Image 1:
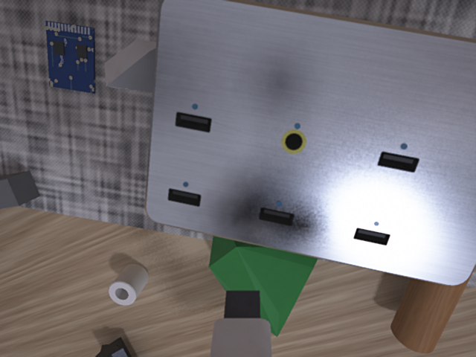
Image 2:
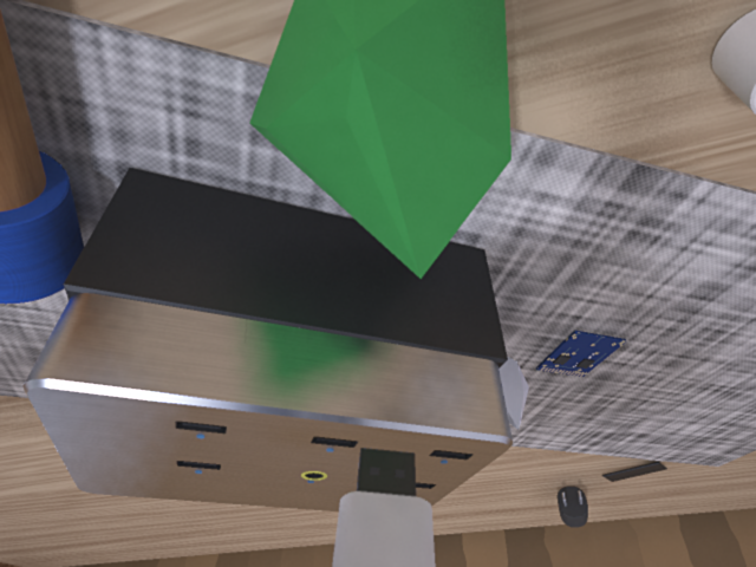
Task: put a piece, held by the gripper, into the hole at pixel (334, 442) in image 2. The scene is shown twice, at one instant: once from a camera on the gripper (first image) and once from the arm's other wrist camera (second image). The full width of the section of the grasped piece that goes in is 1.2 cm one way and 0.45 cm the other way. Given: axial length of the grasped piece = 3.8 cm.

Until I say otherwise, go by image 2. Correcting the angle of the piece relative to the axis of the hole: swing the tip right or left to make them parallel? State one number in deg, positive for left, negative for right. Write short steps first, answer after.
Tip at (386,455)
20 mm back along its center line: (383,547)
If it were straight, that would be at (388,559)
The difference has a component of 6.2 px left
At about 5.28 px/mm, that's 6.2 / 5.28 = 1.2 mm
Its back end leans asin(1.2 / 20) = 3° that way, so its tip points right
Answer: 3
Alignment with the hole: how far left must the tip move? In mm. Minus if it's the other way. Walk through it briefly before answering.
Tip at (386,455), hole at (334,442)
Gap along the axis ≈ 12.6 mm
Pushed straight in, it lands at (386,403)
Its miss has a component of 50.3 px right
Scale that way ≈ 3.9 px/mm
Offset = 50.3 / 3.9 = 12.9 mm
Answer: 12.9
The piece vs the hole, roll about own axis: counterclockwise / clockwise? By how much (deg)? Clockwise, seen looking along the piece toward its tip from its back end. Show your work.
Across its tip, its midline runs from (359,453) to (413,458)
Matched to the hole, that would run from (360,449) to (412,461)
So it's rolled about 12° counterclockwise
Answer: 12 degrees counterclockwise
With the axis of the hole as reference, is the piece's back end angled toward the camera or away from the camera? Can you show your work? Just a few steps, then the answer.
If it were straight, the piece would be seen about 70° from end-on
It's seen about 53° from end-on
Its back end leans 70 - 53 = 17° toward the camera, so its tip points away from the camera
Answer: Toward
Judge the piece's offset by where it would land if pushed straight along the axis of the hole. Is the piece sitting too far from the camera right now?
No
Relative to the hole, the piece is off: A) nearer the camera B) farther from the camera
A
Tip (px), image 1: (243,293)
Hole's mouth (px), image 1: (276,216)
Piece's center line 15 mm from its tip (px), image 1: (241,335)
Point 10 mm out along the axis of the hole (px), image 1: (276,229)
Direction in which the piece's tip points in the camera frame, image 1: [0.03, -0.55, 0.83]
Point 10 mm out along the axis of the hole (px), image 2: (332,479)
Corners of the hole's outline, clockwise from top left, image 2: (313,436), (359,441), (354,448), (310,443)
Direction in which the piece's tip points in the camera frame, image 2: [0.03, -0.55, 0.83]
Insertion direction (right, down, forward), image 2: [-0.01, -0.76, 0.65]
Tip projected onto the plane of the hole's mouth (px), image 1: (246,272)
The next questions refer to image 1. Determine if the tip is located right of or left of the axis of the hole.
Left
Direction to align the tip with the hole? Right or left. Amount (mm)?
8.8 mm right
